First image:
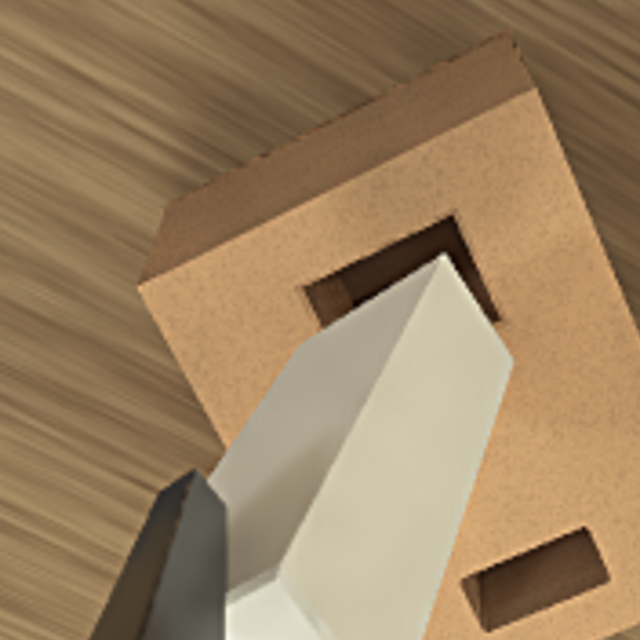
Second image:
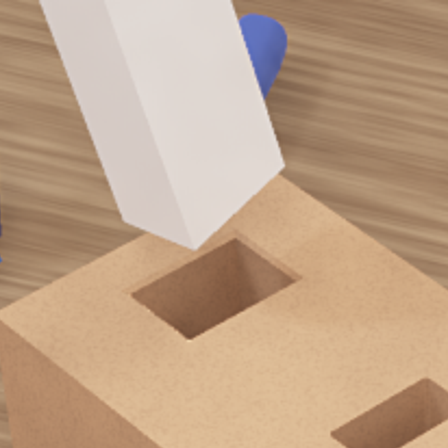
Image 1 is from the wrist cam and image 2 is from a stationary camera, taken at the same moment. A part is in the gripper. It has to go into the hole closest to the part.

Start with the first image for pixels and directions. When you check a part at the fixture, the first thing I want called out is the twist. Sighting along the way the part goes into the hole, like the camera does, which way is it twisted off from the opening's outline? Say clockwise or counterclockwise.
counterclockwise
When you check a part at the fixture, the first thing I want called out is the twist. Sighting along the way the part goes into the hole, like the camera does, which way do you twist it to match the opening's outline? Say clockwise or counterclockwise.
clockwise
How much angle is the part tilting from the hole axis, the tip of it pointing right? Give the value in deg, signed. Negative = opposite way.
+12
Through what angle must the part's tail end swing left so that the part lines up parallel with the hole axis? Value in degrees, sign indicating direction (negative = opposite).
-12
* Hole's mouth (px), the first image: (402, 305)
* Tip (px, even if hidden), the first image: (406, 350)
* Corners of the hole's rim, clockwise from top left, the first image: (301, 289), (453, 215), (501, 321), (353, 390)
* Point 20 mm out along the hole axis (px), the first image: (406, 347)
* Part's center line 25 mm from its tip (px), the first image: (375, 412)
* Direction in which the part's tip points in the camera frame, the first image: [0.24, -0.47, 0.85]
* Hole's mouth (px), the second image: (212, 284)
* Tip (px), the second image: (205, 197)
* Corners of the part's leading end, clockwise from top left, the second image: (131, 223), (215, 146), (279, 171), (195, 249)
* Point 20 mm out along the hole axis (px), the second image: (205, 201)
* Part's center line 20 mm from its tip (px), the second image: (177, 116)
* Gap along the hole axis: 21.1 mm
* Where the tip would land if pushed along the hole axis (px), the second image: (213, 284)
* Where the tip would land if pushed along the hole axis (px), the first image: (402, 306)
